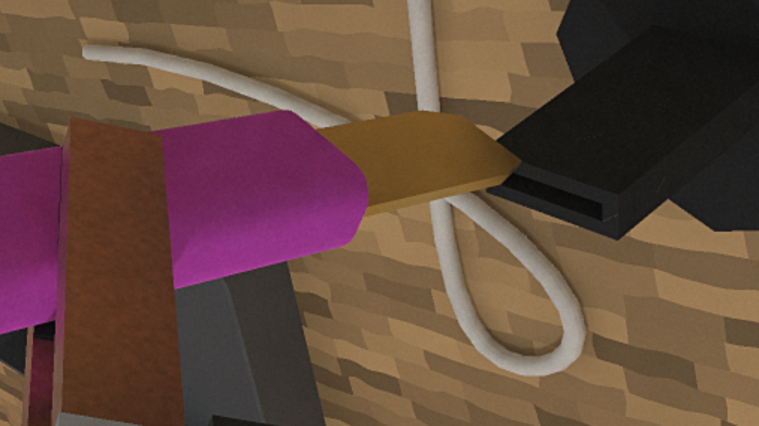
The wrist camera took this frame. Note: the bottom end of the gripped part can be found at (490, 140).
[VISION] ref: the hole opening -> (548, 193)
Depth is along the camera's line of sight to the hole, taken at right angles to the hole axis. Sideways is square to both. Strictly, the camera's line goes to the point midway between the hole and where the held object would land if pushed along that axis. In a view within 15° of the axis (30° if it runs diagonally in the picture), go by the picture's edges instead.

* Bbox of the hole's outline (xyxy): [497, 167, 602, 221]
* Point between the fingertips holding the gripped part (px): (94, 200)
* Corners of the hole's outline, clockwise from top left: (497, 167), (602, 203), (602, 221), (498, 184)
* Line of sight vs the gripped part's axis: 38.1°
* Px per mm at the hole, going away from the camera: 3.9
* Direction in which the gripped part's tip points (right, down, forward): [0.81, -0.19, 0.55]
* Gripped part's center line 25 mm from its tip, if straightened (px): (393, 210)
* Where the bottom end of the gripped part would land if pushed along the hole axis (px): (517, 120)

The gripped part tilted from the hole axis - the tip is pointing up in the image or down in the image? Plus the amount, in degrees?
14.9° down

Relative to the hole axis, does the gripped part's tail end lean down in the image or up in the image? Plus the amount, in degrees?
14.9° up

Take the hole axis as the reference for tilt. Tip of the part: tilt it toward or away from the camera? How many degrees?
Toward, 14.5°

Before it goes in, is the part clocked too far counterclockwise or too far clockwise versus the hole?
clockwise

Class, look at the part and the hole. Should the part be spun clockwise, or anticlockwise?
anticlockwise
